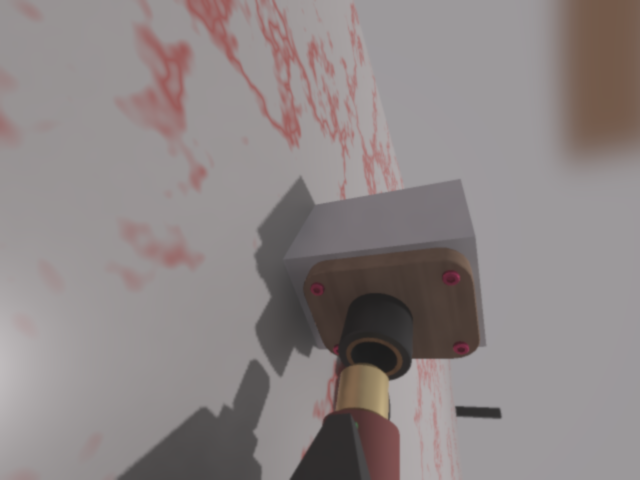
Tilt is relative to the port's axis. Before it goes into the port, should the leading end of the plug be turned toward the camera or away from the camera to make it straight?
away
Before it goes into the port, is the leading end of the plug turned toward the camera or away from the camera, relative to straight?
toward
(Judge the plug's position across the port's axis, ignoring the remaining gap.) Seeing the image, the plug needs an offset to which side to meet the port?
The right
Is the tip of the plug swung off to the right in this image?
No.
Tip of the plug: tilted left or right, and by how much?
Left by 4°
